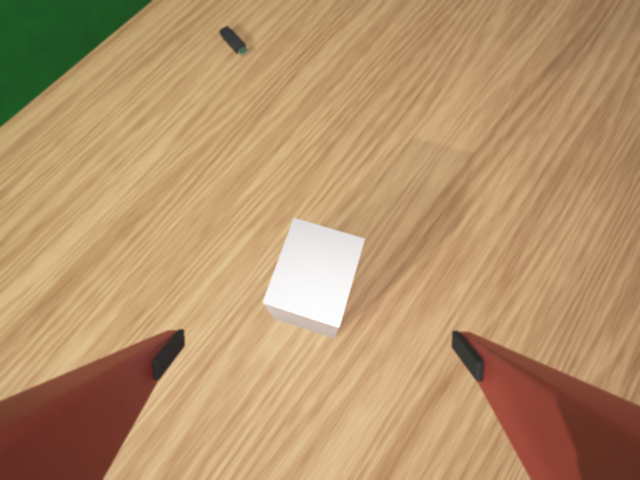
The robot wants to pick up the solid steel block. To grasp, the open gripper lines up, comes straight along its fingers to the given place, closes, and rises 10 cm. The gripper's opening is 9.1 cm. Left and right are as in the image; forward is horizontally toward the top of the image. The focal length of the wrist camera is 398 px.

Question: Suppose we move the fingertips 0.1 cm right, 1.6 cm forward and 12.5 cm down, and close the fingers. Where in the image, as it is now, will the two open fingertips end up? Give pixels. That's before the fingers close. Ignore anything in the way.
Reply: (250, 331) and (390, 332)

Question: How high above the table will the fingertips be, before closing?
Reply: 0.8 cm

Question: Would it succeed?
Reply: No

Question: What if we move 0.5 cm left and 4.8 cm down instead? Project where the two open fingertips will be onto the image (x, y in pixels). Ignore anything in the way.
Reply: (207, 348) and (407, 349)

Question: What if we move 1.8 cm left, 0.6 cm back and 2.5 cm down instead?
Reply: (157, 360) and (388, 361)
